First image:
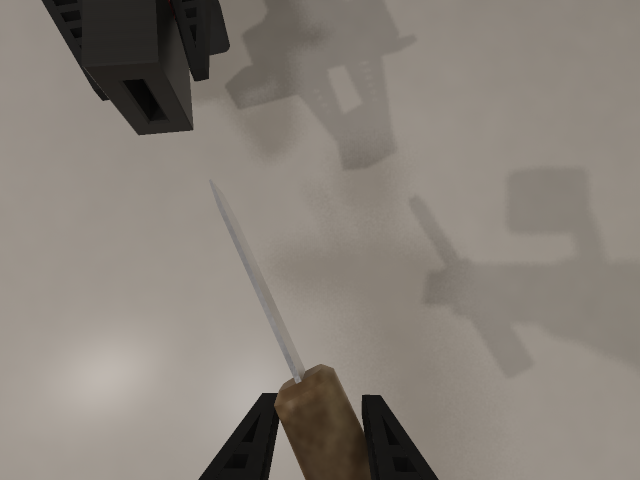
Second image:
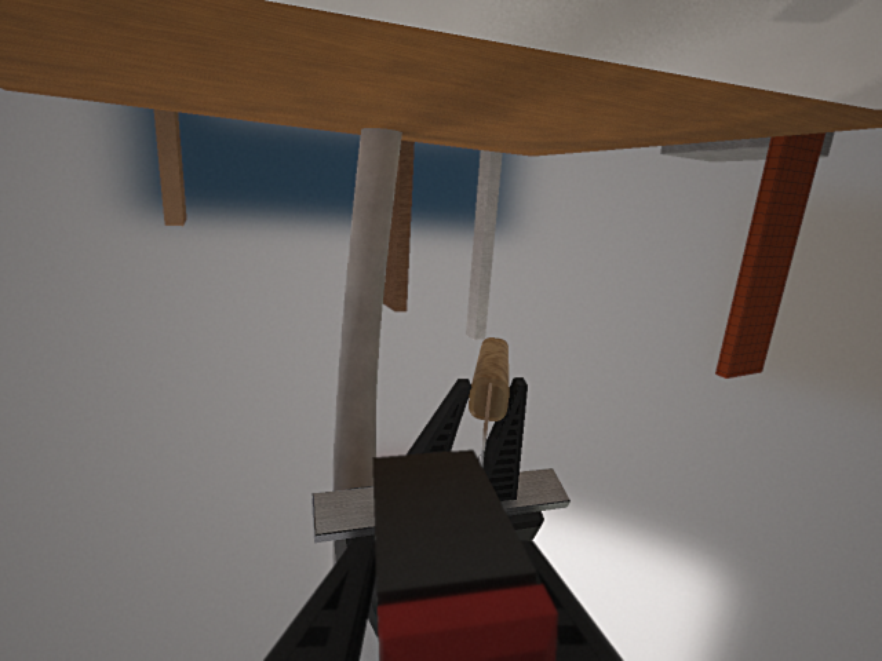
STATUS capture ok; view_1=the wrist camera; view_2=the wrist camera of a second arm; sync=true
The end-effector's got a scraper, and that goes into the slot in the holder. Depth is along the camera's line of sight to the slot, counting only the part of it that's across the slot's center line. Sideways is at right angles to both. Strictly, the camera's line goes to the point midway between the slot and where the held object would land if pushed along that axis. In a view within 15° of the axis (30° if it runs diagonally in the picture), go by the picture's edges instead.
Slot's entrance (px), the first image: (146, 103)
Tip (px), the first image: (216, 187)
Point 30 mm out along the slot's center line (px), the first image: (150, 205)
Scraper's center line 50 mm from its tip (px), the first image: (304, 383)
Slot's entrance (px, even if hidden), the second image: (424, 530)
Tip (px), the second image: (480, 467)
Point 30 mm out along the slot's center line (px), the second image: (408, 452)
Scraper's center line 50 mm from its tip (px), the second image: (488, 400)
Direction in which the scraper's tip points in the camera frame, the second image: [-0.13, 0.18, -0.98]
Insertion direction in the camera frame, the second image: [0.17, 0.19, -0.97]
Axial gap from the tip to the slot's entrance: 29.2 mm
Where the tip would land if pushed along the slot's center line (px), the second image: (519, 545)
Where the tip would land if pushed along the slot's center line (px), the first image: (207, 86)
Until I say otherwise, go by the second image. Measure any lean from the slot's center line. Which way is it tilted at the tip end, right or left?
left
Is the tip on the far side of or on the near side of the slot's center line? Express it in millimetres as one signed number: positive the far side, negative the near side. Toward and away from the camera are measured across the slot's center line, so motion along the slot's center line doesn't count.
+10.3
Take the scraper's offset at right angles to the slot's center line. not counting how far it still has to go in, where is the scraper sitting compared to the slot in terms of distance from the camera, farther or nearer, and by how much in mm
farther, 10.3 mm
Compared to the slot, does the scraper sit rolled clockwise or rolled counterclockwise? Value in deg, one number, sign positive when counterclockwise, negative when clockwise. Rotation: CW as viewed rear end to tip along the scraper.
+6
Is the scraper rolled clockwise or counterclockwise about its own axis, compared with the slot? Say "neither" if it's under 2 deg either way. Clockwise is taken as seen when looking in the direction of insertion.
Counterclockwise
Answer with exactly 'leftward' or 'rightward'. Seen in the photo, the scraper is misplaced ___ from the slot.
rightward
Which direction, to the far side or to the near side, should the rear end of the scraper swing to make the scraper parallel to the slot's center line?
Near side
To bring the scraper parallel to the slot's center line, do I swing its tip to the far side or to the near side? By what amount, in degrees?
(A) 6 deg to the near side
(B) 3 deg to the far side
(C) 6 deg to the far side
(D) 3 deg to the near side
C
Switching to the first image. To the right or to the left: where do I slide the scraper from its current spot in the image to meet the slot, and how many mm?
To the left, 15.4 mm
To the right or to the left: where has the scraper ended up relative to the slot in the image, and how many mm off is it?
To the right, 15.4 mm
